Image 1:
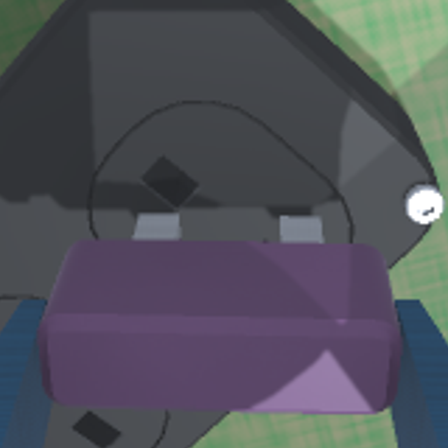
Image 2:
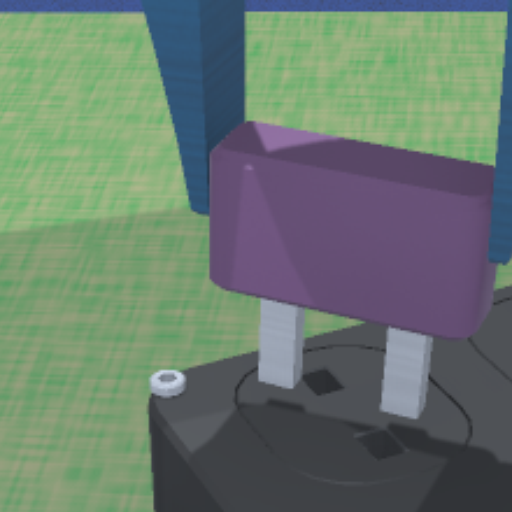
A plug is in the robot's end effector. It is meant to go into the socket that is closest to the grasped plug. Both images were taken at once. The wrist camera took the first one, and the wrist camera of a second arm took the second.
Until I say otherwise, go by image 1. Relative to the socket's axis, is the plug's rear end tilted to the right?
no
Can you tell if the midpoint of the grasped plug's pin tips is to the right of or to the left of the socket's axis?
right
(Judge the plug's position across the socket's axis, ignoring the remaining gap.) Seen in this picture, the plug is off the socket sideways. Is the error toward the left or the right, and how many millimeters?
Toward the right, 1 mm
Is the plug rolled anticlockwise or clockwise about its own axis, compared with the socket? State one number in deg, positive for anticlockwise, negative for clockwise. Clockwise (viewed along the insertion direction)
42.2
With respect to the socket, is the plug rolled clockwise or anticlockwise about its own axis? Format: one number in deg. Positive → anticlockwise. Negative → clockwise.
42.2
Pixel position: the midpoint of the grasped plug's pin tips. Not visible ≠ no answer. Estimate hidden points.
(230, 225)
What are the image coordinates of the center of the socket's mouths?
(221, 225)
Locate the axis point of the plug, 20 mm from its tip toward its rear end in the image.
(225, 285)
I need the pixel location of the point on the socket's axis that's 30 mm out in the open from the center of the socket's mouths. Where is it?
(221, 321)
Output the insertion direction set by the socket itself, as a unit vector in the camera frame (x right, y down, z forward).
[0.00, -0.52, 0.86]
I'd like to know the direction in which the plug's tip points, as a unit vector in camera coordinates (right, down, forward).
[0.04, -0.50, 0.86]
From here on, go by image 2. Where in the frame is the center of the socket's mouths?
(350, 410)
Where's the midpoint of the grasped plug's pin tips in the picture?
(340, 396)
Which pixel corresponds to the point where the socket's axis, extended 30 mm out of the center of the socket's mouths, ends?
(356, 248)
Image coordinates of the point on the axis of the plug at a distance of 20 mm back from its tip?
(347, 290)
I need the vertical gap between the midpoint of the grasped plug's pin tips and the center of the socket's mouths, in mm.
4
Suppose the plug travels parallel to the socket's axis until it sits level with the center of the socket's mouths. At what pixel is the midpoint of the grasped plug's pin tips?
(339, 414)
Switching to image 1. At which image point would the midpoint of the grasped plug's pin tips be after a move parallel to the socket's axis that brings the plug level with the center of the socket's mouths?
(229, 215)
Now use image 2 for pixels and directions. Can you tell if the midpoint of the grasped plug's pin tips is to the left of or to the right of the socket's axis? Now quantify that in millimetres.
2 mm left
